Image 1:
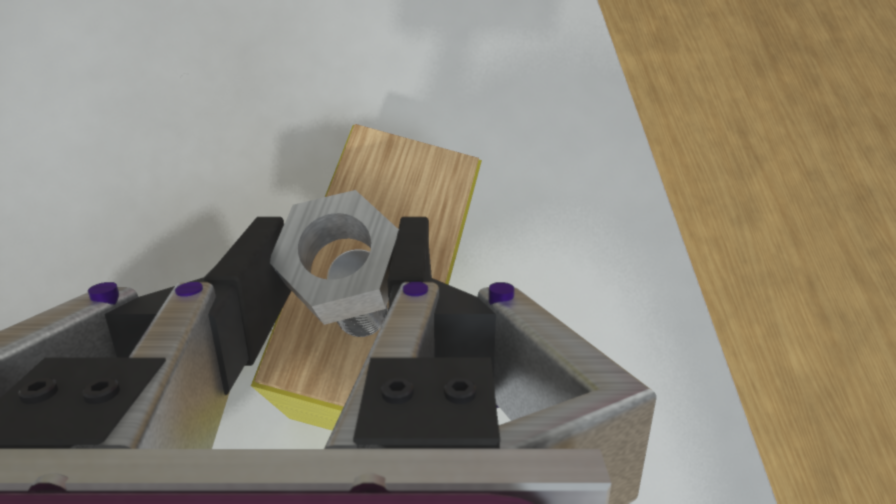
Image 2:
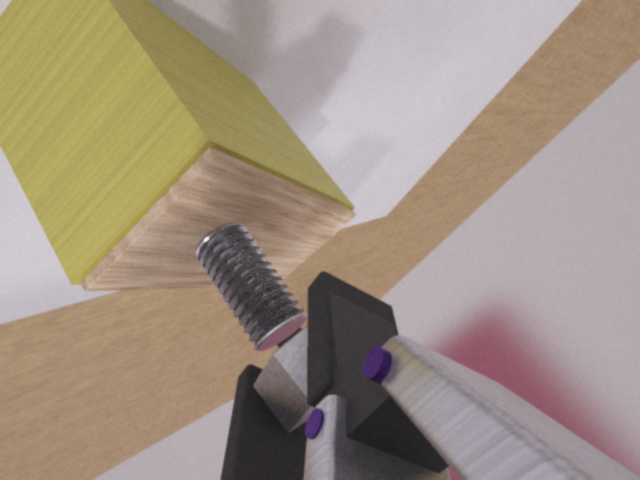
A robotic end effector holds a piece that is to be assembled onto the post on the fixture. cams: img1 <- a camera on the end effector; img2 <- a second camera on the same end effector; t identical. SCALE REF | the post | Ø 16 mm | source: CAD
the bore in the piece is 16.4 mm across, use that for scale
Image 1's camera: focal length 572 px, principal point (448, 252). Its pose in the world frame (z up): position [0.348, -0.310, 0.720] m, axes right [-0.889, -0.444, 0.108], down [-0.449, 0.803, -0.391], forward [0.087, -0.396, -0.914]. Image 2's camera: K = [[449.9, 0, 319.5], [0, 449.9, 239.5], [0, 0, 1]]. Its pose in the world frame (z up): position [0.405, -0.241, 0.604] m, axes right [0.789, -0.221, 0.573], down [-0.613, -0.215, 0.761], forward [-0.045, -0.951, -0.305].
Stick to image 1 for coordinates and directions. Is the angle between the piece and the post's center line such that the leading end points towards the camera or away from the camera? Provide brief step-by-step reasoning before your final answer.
Leading end at (344, 268)
10 mm back along its center line: (337, 252)
If it were straight, that would be at (342, 252)
The difference has a component of 1.5 px away from the camera
At about 4.0 px/mm, that's 1.5 / 4.0 = 0.4 mm
Its rear end leans asin(0.4 / 10) = 2° that way, so its leading end points towards the camera
Final answer: towards
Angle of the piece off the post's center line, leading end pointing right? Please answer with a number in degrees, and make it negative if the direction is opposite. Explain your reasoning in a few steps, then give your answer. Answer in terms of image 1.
Leading end at (344, 268)
10 mm back along its center line: (337, 252)
If it were straight, that would be at (342, 252)
The difference has a component of 4.5 px left
At about 4.43 px/mm, that's 4.5 / 4.43 = 1.0 mm
Its rear end leans asin(1.0 / 10) = 6° that way, so its leading end points right
Final answer: 6
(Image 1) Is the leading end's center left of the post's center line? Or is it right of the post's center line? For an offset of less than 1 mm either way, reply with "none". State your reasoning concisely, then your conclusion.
Leading end at (344, 268), post at (357, 276)
Gap along the axis ≈ 5.2 mm
Pushed straight on, it lands at (345, 276)
Its miss has a component of 11.7 px left
Scale that way ≈ 4.0 px/mm
Offset = 11.7 / 4.0 = 2.9 mm
Final answer: left
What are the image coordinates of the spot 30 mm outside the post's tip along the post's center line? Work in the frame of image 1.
(352, 225)
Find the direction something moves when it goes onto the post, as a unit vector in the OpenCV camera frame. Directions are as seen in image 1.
[-0.11, 0.39, 0.91]
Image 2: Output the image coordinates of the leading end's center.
(301, 345)
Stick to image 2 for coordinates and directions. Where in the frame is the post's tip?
(283, 334)
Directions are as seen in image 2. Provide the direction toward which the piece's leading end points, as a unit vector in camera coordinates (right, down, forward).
[-0.64, -0.69, 0.34]
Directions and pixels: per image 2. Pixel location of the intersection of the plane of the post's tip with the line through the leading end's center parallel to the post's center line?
(289, 327)
